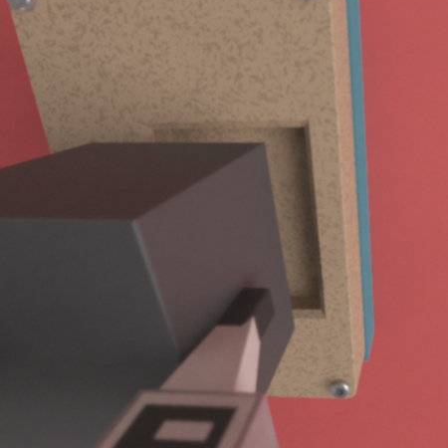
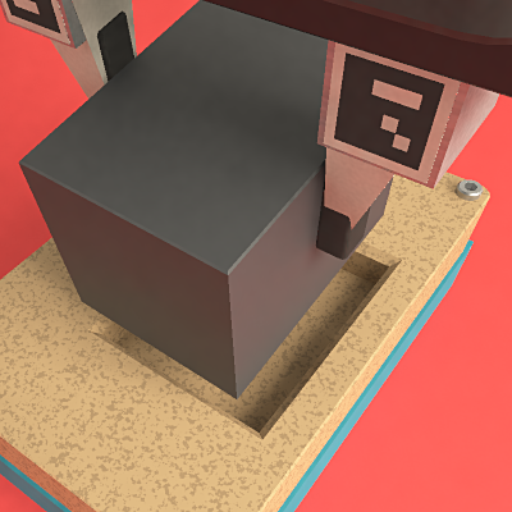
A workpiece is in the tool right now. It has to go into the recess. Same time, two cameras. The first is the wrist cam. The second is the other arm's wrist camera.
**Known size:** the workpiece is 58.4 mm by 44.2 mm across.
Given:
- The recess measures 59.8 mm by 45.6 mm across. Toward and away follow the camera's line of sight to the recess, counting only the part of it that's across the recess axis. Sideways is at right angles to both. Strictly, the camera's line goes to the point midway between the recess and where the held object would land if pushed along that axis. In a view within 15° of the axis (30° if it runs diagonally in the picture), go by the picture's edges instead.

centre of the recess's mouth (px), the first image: (238, 227)
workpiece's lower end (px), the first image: (204, 244)
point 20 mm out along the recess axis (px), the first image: (197, 256)
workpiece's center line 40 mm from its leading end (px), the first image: (69, 366)
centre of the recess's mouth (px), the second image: (249, 294)
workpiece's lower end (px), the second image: (232, 259)
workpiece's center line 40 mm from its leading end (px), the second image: (224, 110)
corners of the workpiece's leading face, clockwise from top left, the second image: (229, 148), (383, 216), (237, 400), (82, 302)
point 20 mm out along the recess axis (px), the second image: (254, 231)
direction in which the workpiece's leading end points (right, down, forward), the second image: [0.13, 0.46, 0.88]
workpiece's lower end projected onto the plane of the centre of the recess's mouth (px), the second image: (231, 288)
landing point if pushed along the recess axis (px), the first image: (224, 230)
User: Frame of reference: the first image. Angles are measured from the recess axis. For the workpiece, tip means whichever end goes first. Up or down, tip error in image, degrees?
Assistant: Up 6.0°
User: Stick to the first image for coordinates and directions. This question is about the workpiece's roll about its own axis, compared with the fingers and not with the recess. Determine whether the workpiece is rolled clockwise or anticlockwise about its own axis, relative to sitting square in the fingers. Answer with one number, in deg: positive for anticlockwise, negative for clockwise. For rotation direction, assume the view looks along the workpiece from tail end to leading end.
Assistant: -0.9
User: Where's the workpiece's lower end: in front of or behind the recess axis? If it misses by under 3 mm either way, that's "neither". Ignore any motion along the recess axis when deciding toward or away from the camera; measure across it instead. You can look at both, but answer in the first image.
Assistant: behind
